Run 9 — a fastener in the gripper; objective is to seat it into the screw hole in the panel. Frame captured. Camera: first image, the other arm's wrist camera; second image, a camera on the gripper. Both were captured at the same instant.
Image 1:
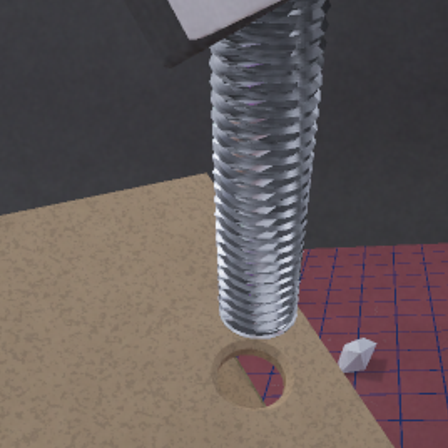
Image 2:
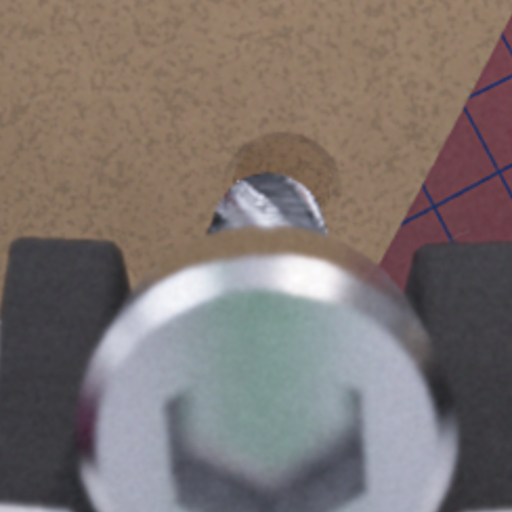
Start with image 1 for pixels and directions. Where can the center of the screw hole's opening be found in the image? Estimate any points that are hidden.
[253, 374]
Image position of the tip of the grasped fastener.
[257, 312]
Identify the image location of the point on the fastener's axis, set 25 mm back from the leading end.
[261, 213]
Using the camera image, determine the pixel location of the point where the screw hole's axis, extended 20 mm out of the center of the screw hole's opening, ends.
[269, 325]
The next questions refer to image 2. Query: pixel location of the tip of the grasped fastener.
[268, 225]
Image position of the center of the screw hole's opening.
[282, 188]
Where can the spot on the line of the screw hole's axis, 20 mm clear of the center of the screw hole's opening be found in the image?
[283, 229]
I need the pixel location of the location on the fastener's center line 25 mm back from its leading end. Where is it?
[267, 258]
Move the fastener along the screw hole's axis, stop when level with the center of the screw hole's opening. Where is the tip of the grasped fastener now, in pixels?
[267, 175]
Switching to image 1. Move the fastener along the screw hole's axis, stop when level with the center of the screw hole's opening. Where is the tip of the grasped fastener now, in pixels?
[239, 375]
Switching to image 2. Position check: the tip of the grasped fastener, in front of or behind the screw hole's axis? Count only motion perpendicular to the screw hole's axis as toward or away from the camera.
In front
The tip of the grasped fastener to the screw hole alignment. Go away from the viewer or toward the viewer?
Away
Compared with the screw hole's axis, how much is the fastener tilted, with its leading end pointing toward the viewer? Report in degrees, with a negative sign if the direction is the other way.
-10
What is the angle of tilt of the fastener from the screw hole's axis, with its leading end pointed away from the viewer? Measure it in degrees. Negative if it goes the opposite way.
+10
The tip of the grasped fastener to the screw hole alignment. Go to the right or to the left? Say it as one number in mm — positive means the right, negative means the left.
+2.3
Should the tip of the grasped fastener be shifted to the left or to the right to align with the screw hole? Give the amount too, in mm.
2.3 mm right
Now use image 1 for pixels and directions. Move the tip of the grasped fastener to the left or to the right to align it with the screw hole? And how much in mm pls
3.0 mm right
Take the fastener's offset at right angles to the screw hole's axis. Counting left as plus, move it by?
-3.0 mm
